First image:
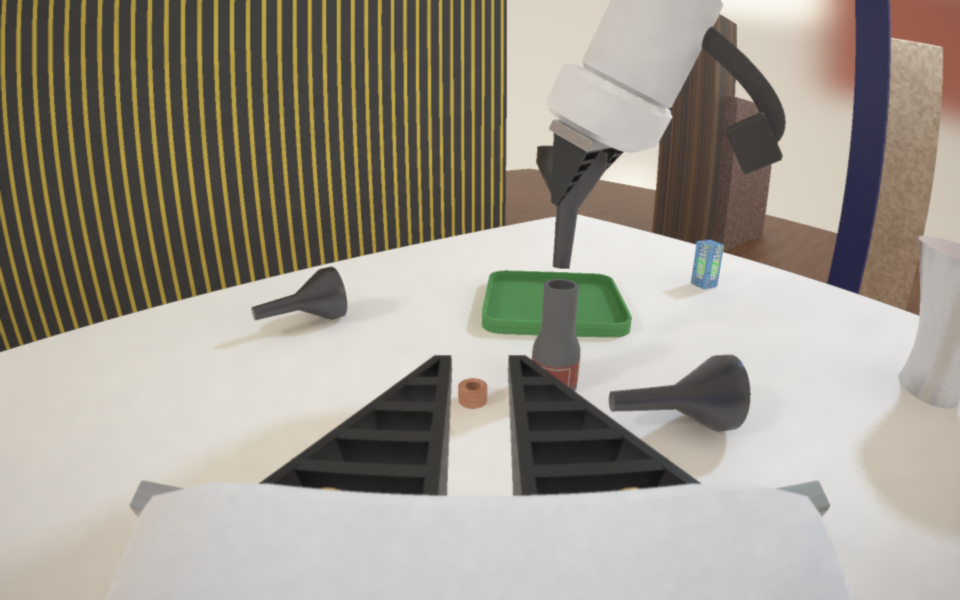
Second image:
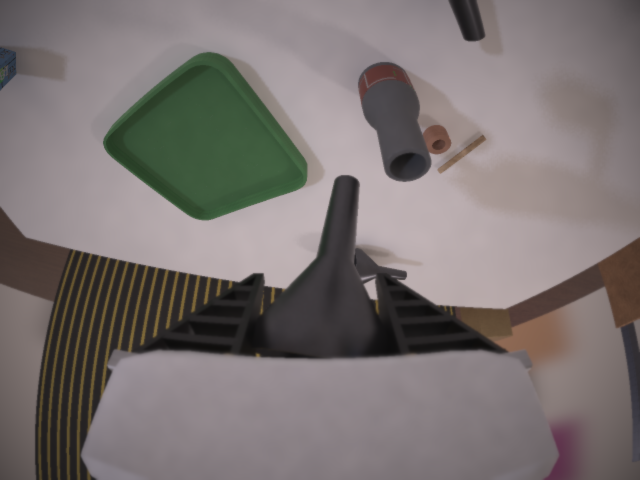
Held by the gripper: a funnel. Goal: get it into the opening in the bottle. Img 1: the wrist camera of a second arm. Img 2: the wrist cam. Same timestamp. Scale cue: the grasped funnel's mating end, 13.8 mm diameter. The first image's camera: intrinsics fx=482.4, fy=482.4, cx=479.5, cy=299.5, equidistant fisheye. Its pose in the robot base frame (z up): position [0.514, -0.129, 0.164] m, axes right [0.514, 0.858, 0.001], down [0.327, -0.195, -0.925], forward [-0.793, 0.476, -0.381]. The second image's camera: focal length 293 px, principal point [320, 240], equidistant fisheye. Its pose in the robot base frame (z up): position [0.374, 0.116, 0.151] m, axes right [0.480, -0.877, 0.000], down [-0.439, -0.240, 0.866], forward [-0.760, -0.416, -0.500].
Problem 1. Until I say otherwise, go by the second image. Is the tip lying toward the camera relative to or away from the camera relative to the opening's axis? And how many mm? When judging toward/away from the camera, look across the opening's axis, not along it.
Away, 3.2 mm
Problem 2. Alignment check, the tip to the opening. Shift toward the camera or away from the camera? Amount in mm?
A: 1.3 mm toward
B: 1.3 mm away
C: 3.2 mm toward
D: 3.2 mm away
C
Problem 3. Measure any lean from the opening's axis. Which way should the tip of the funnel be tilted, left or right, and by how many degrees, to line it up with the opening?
Left, 9 degrees
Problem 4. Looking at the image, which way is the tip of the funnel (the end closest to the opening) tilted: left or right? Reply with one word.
right
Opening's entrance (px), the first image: [561, 284]
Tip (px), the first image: [561, 267]
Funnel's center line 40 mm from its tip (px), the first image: [567, 203]
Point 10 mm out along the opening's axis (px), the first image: [562, 268]
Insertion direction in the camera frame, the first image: [0.00, 0.92, 0.38]
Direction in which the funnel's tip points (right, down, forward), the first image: [-0.08, 0.97, 0.24]
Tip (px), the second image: [346, 183]
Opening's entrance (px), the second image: [408, 166]
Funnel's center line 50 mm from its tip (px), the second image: [329, 296]
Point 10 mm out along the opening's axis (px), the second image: [412, 184]
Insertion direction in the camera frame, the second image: [0.00, -0.87, 0.50]
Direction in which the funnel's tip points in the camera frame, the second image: [0.17, -0.86, 0.49]
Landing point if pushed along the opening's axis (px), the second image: [346, 180]
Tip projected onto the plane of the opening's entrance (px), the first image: [560, 269]
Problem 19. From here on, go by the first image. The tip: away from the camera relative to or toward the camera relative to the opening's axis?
Away
